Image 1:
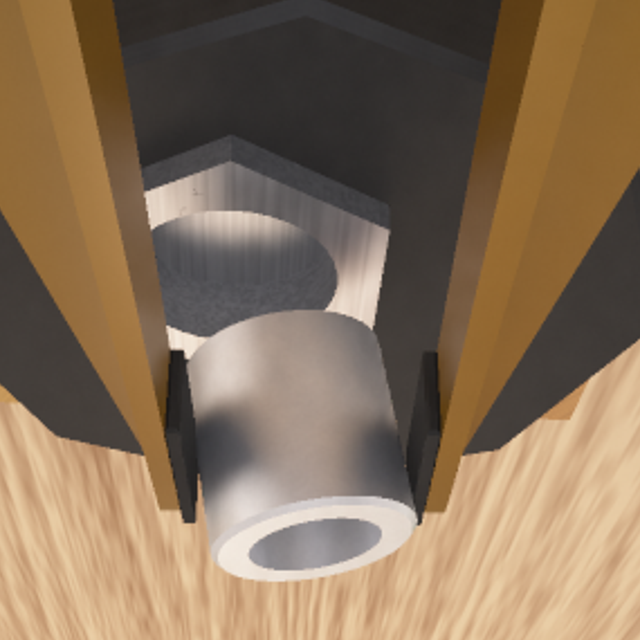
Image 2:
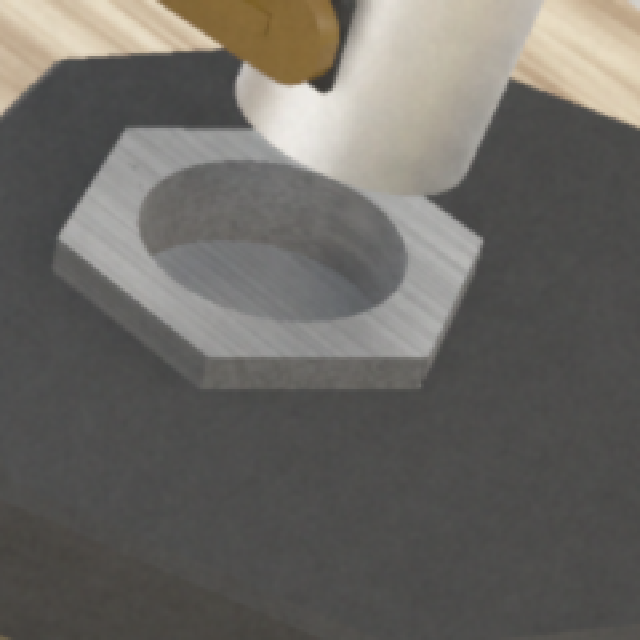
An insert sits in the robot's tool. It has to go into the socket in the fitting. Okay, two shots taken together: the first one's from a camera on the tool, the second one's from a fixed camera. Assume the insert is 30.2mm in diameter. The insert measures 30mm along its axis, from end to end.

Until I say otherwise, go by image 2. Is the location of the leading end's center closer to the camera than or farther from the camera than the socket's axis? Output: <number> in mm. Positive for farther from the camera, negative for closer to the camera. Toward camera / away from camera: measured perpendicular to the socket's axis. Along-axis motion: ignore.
6.0
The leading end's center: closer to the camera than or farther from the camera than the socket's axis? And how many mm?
farther, 6.0 mm
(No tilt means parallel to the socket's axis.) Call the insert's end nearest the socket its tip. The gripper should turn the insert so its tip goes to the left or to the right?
So the tip goes to the right.
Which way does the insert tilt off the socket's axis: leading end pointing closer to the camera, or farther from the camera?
closer
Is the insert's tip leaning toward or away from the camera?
It's leaning toward the camera.
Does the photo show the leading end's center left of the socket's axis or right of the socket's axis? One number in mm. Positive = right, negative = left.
6.1
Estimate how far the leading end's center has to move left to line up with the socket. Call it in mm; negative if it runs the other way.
6.1
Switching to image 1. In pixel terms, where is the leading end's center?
[282, 363]
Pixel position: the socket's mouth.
[231, 280]
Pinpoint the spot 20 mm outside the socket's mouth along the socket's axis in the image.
[226, 387]
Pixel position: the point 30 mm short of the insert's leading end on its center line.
[315, 543]
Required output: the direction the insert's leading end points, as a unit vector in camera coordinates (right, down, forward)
[-0.16, -0.90, 0.42]
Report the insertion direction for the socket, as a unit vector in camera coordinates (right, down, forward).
[0.01, -0.88, 0.48]
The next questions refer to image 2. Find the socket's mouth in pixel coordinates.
[272, 239]
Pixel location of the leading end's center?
[351, 125]
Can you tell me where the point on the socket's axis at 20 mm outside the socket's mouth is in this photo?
[305, 102]
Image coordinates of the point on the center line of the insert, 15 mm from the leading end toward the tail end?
[397, 19]
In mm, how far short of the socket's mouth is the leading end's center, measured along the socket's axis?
14.7 mm
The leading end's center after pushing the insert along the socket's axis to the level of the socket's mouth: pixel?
[327, 223]
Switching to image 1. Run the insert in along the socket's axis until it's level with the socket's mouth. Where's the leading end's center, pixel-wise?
[284, 286]
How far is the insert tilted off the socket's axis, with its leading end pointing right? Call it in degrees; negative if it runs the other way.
-10
